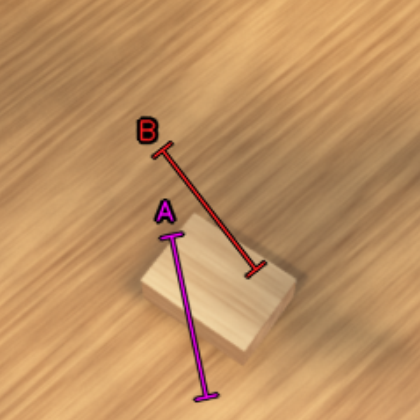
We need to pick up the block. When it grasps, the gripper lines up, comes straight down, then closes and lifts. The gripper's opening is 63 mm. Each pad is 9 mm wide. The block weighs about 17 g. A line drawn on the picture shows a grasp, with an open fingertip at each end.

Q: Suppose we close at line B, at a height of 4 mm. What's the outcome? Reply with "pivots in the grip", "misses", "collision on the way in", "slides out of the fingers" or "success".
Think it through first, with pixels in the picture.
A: Open fingertips: (162, 150) and (255, 269)
Way in: a finger hits the block at (250, 258).
Answer: collision on the way in
